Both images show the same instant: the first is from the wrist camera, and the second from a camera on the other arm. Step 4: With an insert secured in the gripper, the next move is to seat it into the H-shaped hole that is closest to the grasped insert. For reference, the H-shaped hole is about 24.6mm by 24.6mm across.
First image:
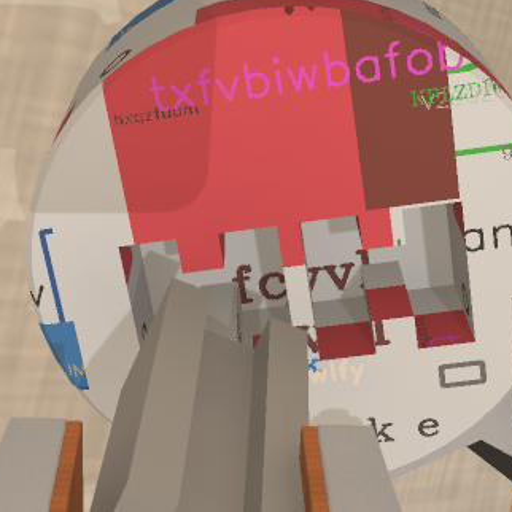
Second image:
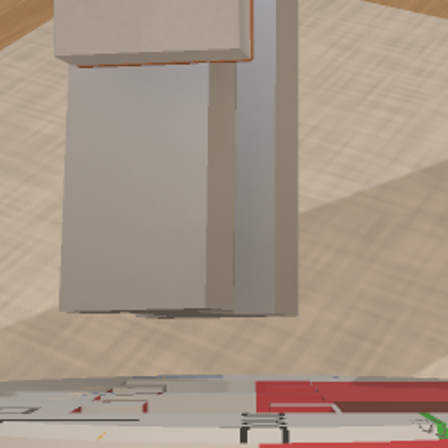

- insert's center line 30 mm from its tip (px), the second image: (185, 81)
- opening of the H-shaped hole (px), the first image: (209, 306)
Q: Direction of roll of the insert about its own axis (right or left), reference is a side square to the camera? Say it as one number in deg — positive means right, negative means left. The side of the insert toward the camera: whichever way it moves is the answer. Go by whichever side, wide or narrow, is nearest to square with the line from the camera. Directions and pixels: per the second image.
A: -35
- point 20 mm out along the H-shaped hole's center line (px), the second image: (216, 224)
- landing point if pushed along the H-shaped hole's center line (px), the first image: (213, 329)
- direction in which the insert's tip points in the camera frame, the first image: [0.08, -0.33, 0.94]
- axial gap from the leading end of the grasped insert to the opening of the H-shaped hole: 8.8 mm
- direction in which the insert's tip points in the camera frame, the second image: [-0.01, 0.98, -0.21]
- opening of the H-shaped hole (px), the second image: (215, 386)
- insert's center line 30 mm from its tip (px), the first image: (194, 499)
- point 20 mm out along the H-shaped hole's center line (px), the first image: (205, 381)
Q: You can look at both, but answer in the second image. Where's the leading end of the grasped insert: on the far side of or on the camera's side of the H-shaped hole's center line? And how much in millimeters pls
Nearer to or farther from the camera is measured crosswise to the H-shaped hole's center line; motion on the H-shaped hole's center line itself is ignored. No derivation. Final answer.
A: far side, 0.2 mm
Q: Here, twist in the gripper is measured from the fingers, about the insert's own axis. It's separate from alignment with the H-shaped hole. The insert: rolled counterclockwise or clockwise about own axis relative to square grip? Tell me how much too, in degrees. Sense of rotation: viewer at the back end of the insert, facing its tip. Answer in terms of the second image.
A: clockwise, 21 degrees
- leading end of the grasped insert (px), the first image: (212, 361)
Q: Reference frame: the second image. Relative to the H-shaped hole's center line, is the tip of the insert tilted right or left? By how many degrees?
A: left, 1 degree
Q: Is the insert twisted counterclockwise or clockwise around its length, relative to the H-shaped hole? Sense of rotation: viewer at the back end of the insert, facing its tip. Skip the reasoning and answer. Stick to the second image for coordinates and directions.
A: clockwise
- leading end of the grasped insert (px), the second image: (181, 313)
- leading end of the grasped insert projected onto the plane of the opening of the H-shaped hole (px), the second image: (180, 386)
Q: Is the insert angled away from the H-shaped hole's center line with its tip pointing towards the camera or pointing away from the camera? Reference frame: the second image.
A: towards
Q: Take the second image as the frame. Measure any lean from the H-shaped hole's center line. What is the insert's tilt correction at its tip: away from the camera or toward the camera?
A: The tip needs 3° away from the camera.
